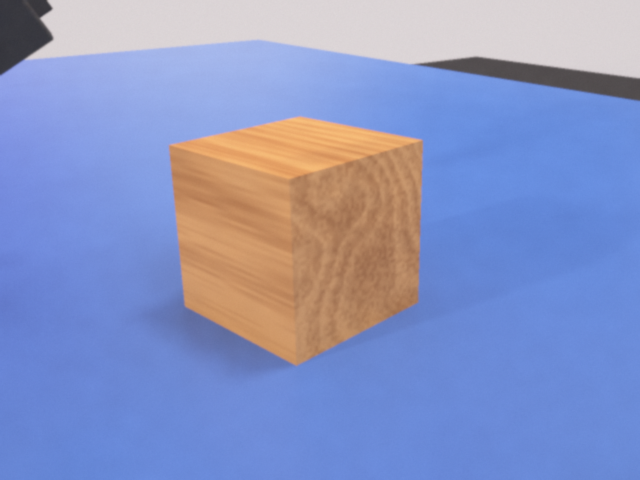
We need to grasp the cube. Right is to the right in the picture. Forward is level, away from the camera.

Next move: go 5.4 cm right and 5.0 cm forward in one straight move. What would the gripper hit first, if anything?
Nothing
